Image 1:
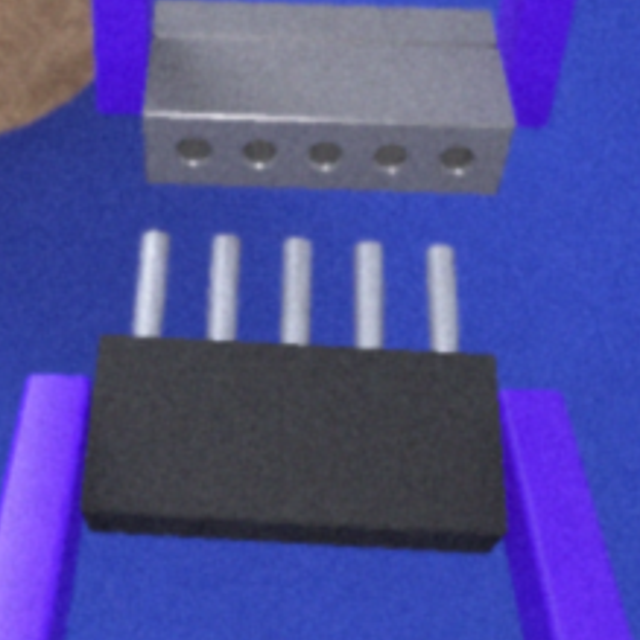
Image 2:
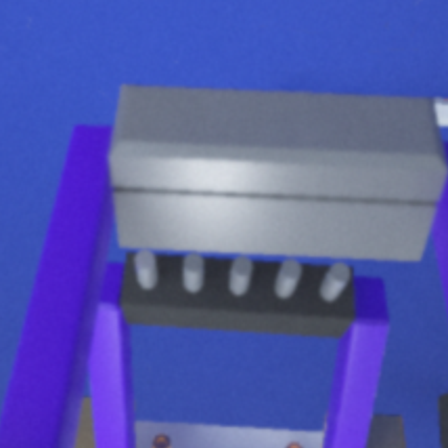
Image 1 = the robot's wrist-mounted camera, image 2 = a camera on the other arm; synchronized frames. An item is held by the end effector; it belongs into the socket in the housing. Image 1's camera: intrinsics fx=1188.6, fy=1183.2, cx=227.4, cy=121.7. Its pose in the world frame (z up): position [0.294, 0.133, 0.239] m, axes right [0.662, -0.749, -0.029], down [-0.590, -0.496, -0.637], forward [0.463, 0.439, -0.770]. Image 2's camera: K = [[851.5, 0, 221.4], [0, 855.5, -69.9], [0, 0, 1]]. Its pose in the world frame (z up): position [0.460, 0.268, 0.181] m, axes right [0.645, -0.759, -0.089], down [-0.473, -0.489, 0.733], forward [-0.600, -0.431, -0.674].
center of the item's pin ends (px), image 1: (297, 244)
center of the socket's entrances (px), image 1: (325, 156)
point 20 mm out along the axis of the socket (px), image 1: (331, 283)
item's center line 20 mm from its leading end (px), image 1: (293, 417)
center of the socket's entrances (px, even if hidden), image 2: (268, 218)
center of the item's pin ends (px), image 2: (242, 266)
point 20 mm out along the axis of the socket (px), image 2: (262, 285)
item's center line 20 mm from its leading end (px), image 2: (237, 293)
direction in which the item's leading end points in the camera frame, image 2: [0.03, -0.57, -0.82]
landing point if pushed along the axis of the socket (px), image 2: (245, 216)
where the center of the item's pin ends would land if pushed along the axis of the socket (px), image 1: (295, 156)
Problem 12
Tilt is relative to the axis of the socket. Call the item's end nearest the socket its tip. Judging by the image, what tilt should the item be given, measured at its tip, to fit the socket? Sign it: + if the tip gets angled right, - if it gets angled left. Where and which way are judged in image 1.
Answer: -3°
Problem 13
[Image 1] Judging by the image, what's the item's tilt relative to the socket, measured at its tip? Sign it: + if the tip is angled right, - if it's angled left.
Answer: 3°
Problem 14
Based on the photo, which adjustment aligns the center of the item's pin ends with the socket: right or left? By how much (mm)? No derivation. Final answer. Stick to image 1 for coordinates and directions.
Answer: 4 mm right
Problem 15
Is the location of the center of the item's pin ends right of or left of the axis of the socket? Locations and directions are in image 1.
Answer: left
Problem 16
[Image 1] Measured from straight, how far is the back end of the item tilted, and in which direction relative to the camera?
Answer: 15°, away from the camera
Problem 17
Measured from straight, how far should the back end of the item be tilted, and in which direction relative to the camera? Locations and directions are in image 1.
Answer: 15°, toward the camera
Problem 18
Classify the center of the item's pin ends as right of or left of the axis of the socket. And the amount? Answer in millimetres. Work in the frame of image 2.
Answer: 4 mm left
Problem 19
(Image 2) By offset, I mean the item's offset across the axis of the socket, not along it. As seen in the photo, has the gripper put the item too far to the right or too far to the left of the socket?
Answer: It has put it too far to the left.
